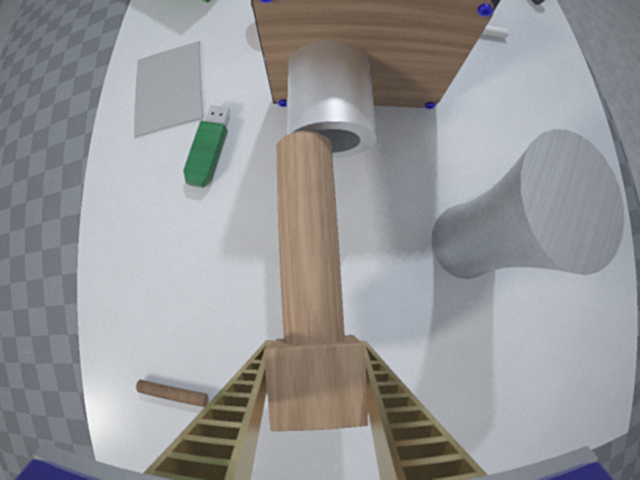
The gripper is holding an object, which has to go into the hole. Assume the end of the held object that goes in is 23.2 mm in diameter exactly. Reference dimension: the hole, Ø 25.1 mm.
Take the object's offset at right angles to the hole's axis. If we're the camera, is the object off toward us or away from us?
toward us

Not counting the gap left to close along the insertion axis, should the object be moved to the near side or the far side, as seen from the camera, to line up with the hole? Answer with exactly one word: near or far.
far

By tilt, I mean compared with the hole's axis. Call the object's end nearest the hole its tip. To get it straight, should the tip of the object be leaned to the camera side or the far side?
Lean it 2° to the camera side.

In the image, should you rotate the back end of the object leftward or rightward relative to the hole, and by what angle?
Leftward, 2°

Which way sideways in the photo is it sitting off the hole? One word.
left

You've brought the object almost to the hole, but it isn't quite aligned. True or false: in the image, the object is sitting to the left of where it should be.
True

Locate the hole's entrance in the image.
(331, 141)

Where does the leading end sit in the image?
(303, 141)

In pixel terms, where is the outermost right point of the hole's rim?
(360, 141)

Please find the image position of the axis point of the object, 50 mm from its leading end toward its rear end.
(309, 260)

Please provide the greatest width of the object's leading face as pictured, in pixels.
45 px

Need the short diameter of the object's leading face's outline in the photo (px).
20 px

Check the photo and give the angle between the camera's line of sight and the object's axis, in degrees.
63 degrees

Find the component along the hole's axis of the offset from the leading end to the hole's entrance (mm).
1.6 mm

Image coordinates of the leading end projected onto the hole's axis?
(331, 145)

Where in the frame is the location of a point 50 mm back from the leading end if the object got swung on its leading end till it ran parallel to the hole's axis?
(305, 261)

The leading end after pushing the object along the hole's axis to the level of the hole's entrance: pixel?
(303, 138)
